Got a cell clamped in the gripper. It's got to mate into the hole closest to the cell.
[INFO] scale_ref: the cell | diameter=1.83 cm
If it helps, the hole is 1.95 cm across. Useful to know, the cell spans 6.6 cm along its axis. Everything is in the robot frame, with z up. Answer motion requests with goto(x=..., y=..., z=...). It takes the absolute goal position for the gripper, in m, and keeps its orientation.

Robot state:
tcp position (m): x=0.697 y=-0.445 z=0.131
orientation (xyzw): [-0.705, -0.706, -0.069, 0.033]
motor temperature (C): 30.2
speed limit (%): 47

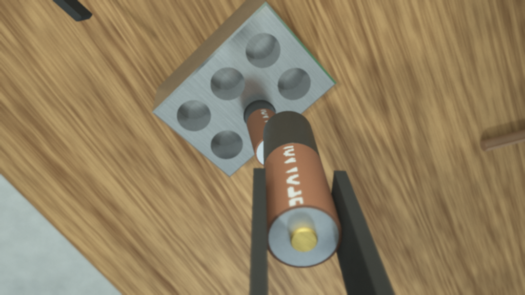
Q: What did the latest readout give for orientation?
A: [-0.705, -0.706, -0.069, 0.033]
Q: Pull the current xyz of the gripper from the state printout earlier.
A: x=0.697 y=-0.445 z=0.131
